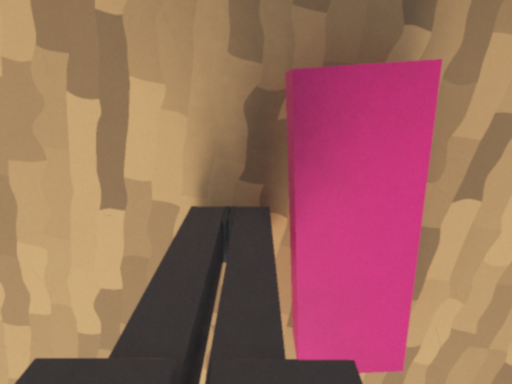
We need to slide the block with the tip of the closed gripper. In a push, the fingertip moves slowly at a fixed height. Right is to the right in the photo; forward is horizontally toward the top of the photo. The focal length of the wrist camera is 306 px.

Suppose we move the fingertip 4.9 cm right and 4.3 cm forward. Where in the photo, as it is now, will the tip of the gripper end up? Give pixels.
[367, 114]

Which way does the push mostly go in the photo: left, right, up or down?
right

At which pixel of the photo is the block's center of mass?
[347, 231]

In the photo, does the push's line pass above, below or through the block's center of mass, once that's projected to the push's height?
Above it

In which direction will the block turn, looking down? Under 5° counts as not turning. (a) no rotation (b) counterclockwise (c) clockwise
c

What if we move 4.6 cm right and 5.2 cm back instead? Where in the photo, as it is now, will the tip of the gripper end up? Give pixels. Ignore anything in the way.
[336, 331]
